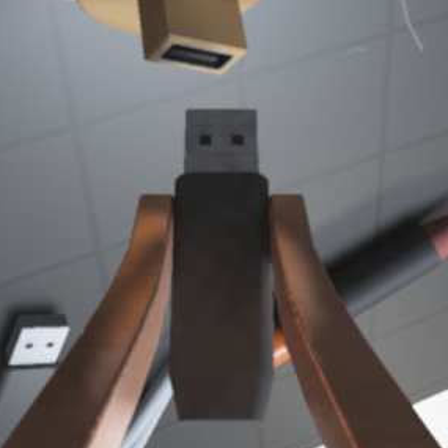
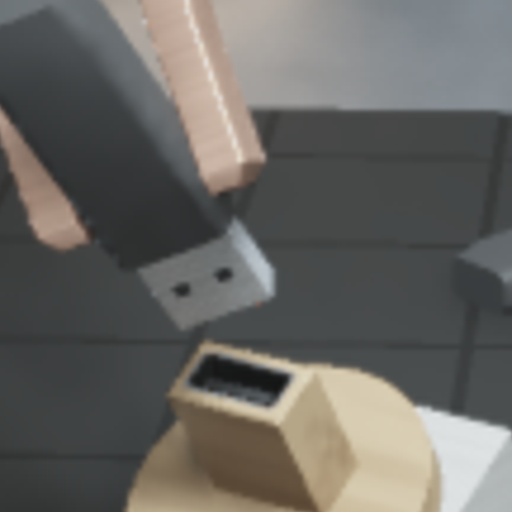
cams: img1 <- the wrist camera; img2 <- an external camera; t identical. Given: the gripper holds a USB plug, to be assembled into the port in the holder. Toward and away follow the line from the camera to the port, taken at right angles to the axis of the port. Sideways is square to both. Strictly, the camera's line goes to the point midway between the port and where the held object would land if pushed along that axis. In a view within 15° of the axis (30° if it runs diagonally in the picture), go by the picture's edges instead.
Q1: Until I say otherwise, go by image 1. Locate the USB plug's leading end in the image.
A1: [221, 114]

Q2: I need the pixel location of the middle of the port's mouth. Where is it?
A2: [196, 56]

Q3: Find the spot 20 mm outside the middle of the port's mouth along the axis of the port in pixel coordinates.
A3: [213, 161]

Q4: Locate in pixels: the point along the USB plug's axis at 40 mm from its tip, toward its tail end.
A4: [221, 367]

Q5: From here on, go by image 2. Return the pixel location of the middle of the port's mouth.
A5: [239, 380]

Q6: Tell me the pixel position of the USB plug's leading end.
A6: [226, 301]

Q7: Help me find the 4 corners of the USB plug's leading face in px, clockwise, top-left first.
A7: [180, 304], [273, 270], [273, 298], [180, 332]

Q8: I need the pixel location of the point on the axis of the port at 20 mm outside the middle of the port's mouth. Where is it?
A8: [181, 261]

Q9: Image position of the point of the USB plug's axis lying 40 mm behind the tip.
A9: [48, 51]

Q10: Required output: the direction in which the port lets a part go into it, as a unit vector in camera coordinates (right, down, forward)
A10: [0.23, 0.55, 0.80]

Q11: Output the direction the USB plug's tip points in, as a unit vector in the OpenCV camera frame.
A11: [0.37, 0.52, 0.77]

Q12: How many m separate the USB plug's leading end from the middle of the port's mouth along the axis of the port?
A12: 0.0120 m

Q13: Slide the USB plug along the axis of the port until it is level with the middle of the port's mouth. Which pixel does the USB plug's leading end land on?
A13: [260, 371]

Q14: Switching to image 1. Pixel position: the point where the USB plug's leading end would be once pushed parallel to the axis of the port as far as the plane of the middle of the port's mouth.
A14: [211, 53]

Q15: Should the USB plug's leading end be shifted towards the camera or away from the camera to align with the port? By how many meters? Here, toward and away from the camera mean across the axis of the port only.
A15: away, 0.0004 m

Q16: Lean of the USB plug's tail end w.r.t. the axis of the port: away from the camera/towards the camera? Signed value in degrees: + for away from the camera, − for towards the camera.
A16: -1

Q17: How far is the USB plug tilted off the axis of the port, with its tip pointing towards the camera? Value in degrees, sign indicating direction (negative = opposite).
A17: -1

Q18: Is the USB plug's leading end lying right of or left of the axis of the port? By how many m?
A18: right, 0.0026 m

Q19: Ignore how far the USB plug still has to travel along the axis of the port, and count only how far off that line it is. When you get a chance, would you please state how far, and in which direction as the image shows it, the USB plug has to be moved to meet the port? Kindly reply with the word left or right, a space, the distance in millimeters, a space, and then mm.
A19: left 2.6 mm

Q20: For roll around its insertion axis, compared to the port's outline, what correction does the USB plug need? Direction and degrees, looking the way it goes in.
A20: Clockwise 33°

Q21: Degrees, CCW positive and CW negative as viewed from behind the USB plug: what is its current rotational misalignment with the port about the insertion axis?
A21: 33°
